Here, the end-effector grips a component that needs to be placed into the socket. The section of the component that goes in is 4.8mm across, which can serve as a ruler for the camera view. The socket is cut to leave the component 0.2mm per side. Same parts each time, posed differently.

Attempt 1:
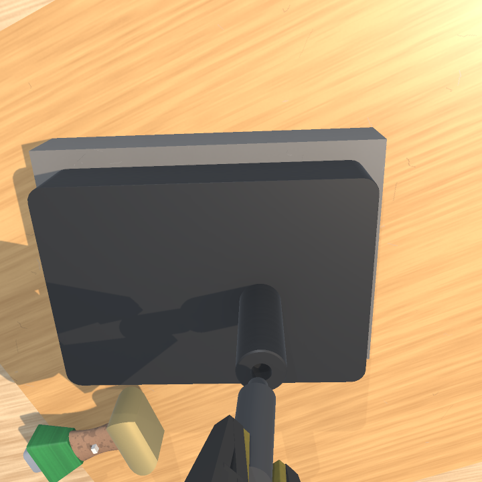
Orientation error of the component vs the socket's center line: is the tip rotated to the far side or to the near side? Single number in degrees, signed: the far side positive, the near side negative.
1.8

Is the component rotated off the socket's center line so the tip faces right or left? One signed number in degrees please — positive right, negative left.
3.7

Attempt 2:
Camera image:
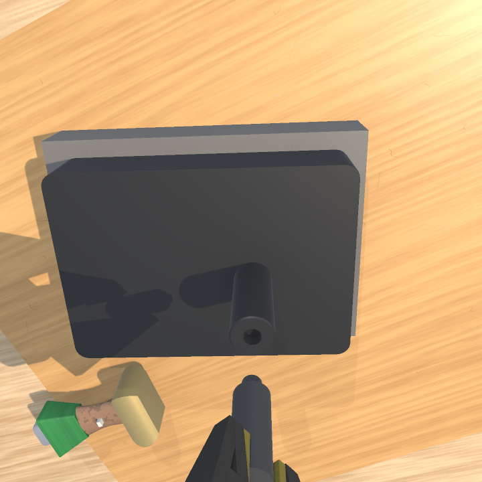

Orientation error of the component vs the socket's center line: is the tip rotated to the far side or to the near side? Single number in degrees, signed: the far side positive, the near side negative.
0.0

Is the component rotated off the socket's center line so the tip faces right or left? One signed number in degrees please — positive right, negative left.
0.0

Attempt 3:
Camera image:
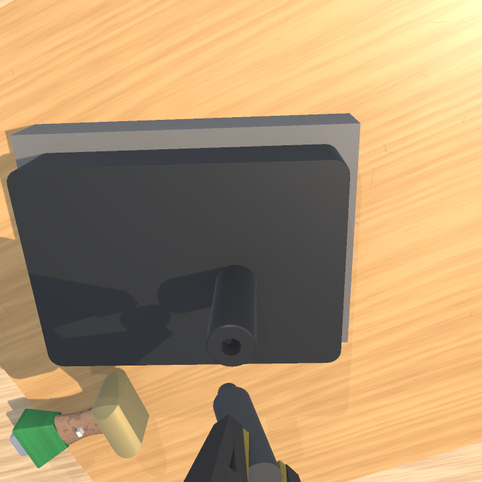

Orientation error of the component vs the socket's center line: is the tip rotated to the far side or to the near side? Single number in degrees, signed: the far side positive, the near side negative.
6.7

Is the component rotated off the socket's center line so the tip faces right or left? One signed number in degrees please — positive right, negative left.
-14.9
